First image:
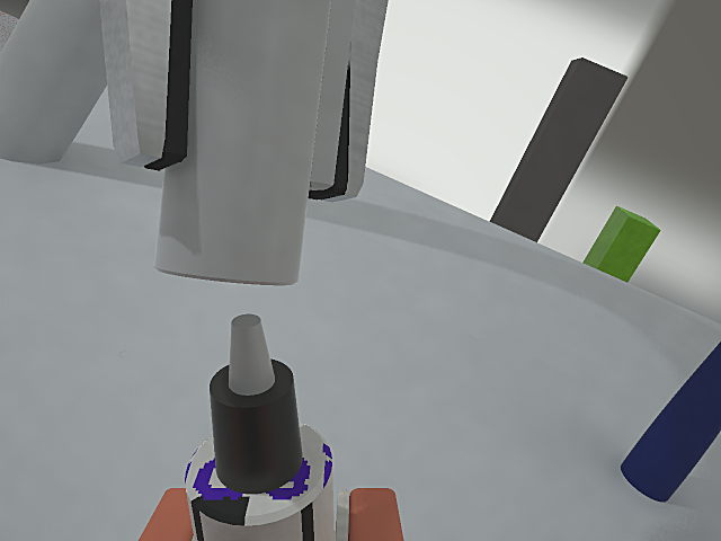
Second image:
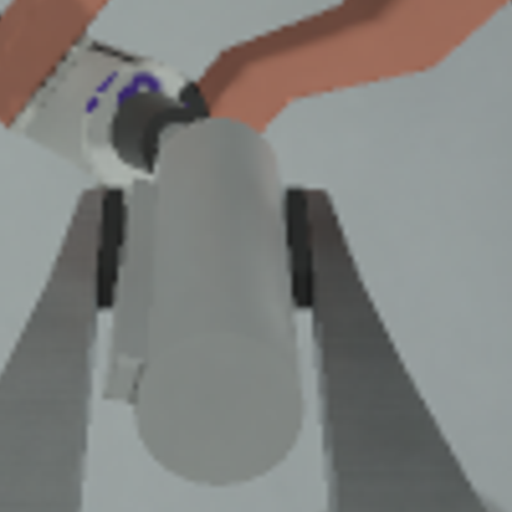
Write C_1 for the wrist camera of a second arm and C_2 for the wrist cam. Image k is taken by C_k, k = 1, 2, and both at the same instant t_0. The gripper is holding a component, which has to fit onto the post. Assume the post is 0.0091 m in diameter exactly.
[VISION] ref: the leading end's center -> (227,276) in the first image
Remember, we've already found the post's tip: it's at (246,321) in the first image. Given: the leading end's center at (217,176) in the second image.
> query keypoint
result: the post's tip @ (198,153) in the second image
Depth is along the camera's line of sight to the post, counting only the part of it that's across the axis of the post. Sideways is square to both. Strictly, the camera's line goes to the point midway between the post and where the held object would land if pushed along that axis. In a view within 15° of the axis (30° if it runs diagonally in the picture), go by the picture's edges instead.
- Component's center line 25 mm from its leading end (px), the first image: (258,6)
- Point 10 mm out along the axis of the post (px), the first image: (236,220)
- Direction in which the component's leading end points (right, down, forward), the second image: [0.00, -0.26, 0.97]
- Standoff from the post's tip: 4 mm
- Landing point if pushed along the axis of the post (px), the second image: (203,169)
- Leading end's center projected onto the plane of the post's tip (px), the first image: (232,315)
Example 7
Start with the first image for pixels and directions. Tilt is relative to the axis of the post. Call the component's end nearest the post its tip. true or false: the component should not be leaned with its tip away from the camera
false
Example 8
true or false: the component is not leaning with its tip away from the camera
true
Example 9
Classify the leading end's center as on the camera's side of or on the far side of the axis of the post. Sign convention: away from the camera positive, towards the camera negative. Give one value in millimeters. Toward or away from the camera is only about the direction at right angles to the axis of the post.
1
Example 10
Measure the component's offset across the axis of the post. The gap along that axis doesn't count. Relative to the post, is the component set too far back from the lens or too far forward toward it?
Too far back from the lens, 1 mm.
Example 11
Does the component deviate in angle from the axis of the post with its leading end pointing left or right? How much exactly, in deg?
Left, 12°
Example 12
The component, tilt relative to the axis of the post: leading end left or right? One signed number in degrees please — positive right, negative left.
-12
